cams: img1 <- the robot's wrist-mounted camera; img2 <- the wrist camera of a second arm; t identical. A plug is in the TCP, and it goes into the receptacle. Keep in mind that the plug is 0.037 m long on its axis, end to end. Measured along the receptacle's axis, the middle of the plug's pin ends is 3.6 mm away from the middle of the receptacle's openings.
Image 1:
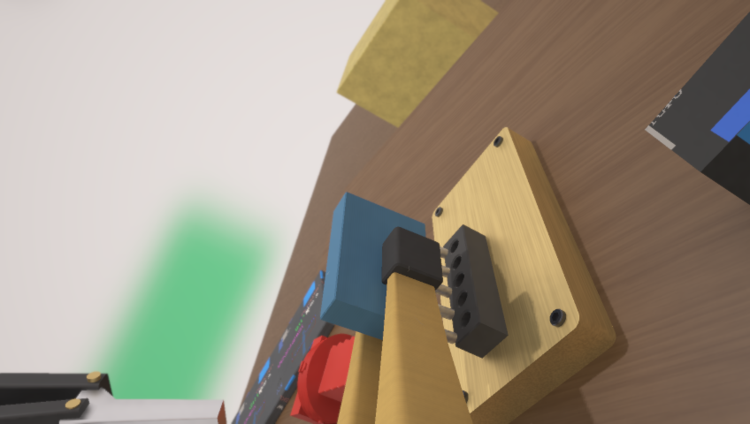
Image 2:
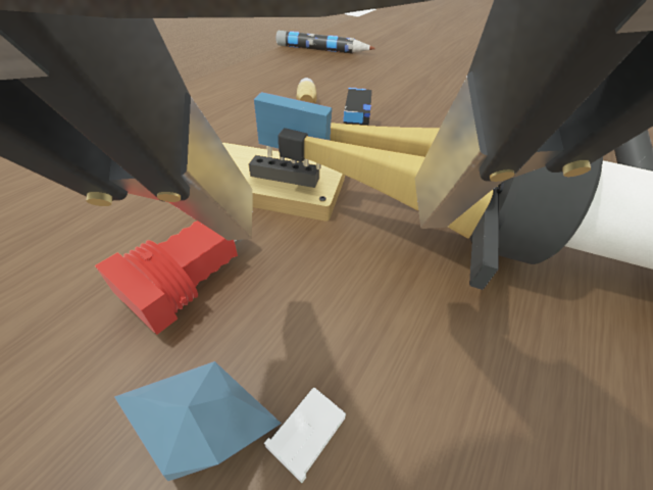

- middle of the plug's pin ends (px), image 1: [449, 292]
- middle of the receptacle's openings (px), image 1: [458, 279]
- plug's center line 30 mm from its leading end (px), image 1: [357, 258]
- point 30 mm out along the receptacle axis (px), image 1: [374, 238]
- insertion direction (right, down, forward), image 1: [0.86, 0.43, 0.29]
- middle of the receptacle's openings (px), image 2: [284, 164]
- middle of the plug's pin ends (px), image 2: [294, 161]
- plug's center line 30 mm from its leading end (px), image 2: [293, 115]
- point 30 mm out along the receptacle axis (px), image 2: [281, 117]
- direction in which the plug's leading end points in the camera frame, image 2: [-0.05, 0.65, 0.76]
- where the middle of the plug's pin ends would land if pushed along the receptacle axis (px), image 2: [294, 166]
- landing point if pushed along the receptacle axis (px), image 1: [459, 297]
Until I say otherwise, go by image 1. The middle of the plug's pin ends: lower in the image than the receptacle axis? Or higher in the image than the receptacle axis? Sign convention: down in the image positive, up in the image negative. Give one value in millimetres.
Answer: 4.8
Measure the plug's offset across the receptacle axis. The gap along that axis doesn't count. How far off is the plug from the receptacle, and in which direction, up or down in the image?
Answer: 4.8 mm down
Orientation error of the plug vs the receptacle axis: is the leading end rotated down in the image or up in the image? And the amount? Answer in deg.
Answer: up, 4 degrees
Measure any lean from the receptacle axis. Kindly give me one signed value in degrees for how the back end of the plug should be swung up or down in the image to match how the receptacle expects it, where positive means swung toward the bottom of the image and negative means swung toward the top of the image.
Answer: -4°
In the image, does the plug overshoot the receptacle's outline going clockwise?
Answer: Yes.
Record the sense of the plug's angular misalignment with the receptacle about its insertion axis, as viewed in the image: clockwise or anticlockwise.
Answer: clockwise
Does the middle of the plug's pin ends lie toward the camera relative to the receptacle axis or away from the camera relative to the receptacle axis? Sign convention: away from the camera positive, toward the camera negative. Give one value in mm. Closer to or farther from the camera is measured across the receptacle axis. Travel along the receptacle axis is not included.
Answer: -5.1
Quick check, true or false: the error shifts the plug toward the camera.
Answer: True
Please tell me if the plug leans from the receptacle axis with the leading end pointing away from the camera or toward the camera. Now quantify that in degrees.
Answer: 0 degrees
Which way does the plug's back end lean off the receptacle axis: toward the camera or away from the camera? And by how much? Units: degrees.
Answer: 0 degrees
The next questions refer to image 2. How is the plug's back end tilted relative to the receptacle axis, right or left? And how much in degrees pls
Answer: right, 1 degree
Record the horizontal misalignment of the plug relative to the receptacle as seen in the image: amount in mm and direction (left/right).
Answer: 6.2 mm right
